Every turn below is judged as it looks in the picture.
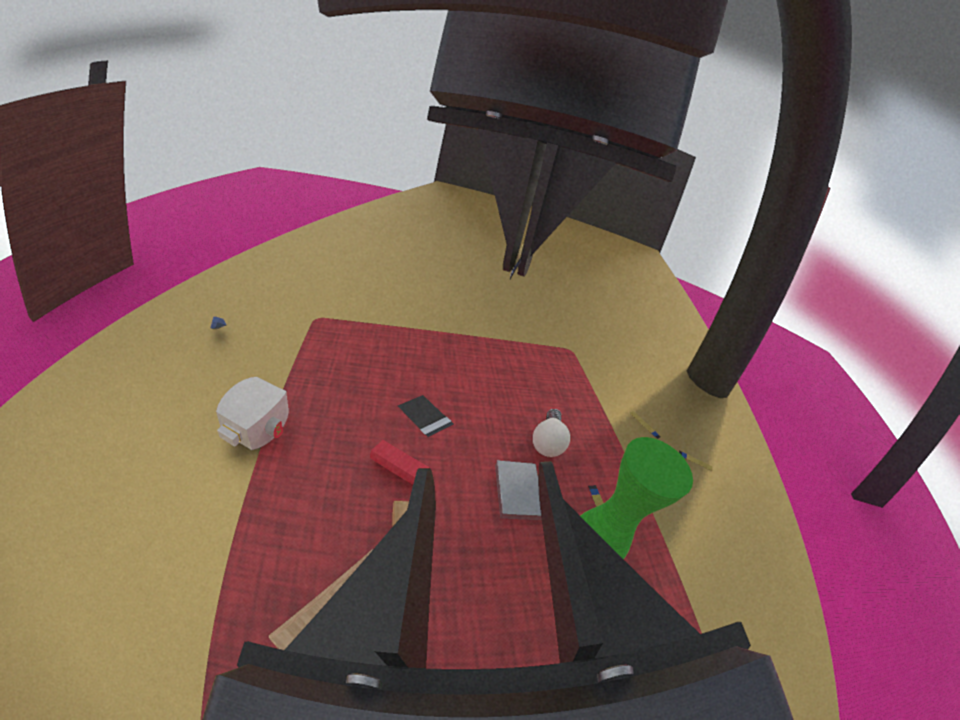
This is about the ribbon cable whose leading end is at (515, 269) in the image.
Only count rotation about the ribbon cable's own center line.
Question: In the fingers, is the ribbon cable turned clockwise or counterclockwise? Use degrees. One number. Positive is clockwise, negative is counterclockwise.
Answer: +15
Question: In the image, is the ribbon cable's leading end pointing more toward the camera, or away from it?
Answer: toward
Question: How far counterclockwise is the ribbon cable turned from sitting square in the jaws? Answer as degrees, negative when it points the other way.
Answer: -15
